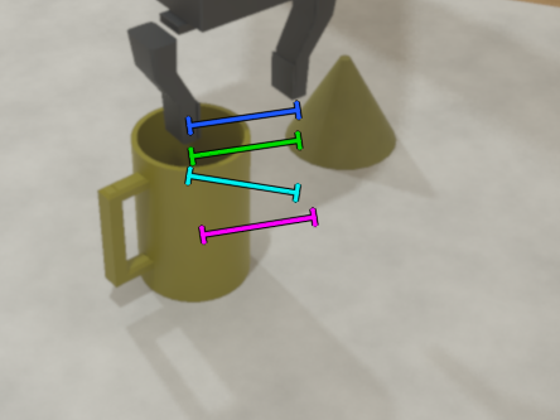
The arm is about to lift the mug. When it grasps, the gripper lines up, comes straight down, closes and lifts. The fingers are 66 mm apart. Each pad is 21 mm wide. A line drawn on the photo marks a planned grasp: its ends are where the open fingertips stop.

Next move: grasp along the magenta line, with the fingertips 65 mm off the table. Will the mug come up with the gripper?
No
